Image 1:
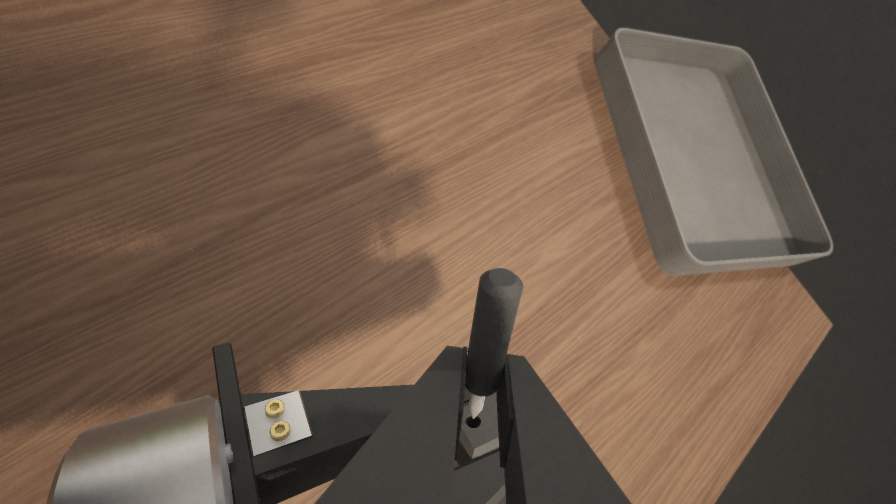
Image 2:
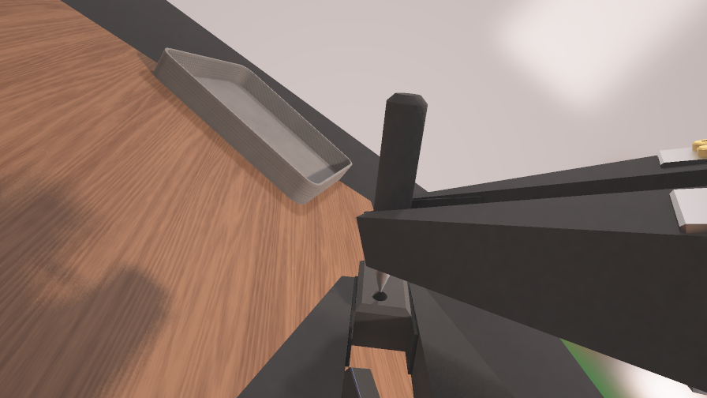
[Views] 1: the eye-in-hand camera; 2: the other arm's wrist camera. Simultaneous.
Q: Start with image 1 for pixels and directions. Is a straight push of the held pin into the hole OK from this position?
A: Yes. It's lined up and straight, so slide it straight in.
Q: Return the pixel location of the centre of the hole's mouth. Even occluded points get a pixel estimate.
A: x=473, y=420
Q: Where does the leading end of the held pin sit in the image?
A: x=473, y=417
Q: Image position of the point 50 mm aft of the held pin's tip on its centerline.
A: x=495, y=311
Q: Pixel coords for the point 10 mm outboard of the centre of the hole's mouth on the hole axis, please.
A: x=476, y=403
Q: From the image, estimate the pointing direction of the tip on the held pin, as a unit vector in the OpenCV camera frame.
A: [-0.07, 0.78, 0.62]
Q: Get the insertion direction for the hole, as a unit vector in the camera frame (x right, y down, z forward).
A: [-0.06, 0.78, 0.62]
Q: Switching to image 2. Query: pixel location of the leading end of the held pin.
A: x=380, y=291
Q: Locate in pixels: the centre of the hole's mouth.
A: x=379, y=295
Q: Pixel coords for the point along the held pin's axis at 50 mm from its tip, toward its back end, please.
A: x=401, y=139
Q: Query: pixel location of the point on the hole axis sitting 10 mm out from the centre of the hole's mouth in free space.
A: x=383, y=270
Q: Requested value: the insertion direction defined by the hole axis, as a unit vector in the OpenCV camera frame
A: [-0.08, 0.92, 0.39]
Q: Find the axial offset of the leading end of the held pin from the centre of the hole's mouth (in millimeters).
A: 1.9 mm
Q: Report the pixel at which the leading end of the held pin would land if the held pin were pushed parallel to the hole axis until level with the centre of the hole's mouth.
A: x=379, y=296
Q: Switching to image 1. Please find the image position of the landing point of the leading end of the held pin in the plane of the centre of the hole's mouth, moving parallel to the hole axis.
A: x=472, y=421
